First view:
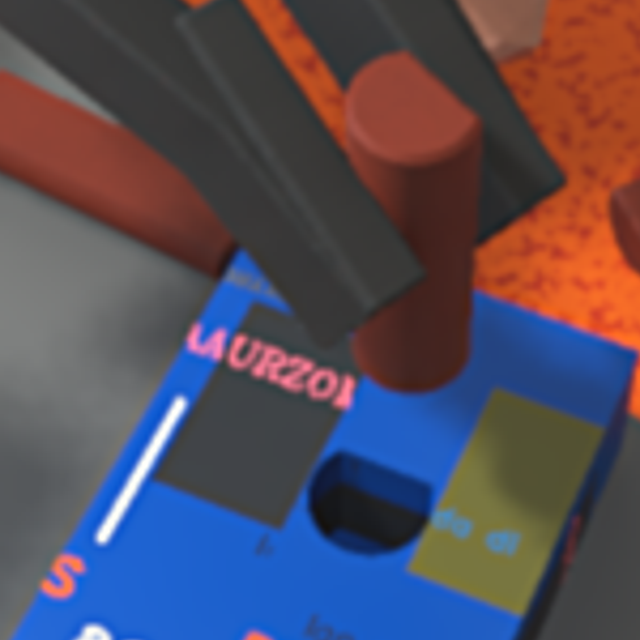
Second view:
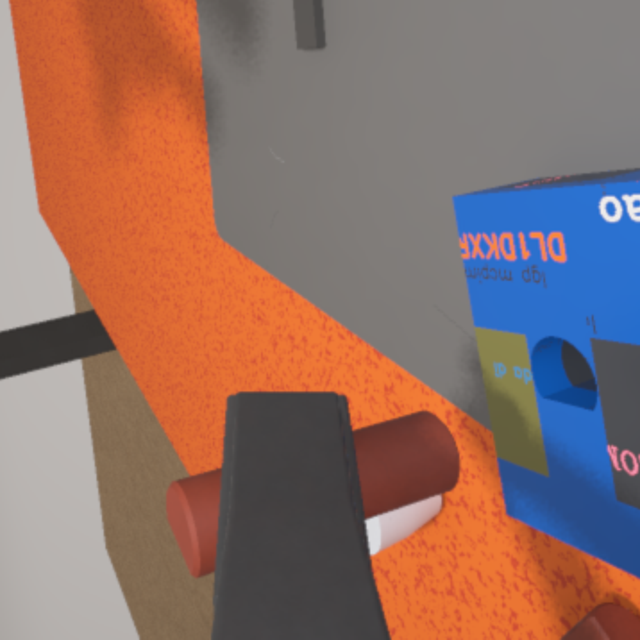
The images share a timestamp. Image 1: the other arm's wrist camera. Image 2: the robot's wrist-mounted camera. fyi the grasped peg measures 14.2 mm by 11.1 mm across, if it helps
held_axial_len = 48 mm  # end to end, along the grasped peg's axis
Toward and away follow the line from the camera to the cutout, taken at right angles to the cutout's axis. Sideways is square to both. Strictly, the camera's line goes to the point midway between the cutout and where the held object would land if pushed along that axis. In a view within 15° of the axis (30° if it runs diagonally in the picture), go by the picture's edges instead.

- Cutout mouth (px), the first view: [370, 498]
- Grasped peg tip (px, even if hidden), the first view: [411, 345]
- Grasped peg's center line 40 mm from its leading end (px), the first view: [414, 148]
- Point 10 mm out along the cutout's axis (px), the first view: [372, 457]
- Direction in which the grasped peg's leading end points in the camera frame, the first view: [0.00, 0.58, 0.81]
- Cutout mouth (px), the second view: [562, 378]
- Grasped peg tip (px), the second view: [437, 449]
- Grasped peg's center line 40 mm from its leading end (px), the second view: [228, 515]
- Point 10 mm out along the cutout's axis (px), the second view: [522, 392]
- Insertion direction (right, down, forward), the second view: [0.90, -0.18, 0.40]
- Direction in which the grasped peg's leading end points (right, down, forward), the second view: [0.91, -0.13, 0.40]
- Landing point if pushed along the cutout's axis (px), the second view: [557, 403]
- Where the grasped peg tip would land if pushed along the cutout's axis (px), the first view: [405, 470]
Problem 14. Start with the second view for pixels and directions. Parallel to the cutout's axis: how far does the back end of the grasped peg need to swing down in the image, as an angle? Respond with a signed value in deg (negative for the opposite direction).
3
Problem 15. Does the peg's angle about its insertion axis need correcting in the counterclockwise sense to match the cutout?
Yes.
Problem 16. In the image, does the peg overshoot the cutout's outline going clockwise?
Yes.
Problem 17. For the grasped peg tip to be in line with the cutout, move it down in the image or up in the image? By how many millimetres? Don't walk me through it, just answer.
Up, 4 mm
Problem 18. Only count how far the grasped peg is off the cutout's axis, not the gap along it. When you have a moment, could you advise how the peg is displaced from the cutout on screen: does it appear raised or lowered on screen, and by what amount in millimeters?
Lowered, 4 mm
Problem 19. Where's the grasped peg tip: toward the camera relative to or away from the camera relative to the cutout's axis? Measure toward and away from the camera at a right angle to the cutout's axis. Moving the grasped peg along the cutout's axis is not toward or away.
Away
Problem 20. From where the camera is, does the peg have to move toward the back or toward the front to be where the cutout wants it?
front
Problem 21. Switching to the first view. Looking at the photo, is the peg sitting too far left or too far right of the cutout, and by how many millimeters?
Too far right, 4 mm
